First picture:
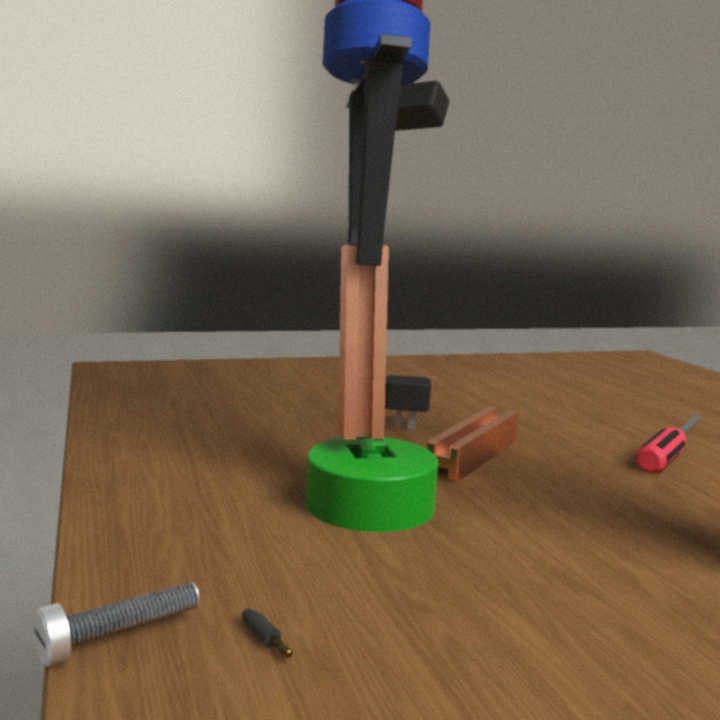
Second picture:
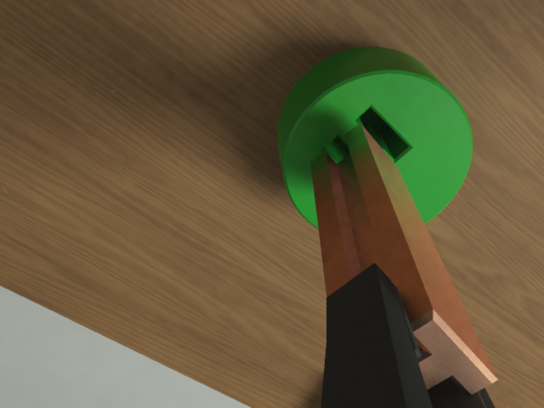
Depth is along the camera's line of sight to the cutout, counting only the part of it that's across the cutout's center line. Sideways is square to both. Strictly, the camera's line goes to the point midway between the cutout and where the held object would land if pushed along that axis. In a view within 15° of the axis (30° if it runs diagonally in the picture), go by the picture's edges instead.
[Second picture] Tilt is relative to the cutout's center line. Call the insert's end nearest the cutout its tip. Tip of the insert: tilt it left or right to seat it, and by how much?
Left by 2°

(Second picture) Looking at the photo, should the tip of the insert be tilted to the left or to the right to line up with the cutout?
To the left.

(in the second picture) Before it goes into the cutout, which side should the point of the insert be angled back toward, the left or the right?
It should be angled back toward the left.

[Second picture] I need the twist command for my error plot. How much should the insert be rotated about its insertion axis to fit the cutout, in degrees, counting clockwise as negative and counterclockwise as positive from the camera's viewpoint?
4°

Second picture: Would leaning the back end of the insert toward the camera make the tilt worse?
Yes

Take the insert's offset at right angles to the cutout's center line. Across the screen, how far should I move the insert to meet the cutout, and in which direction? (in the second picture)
7 mm to the right
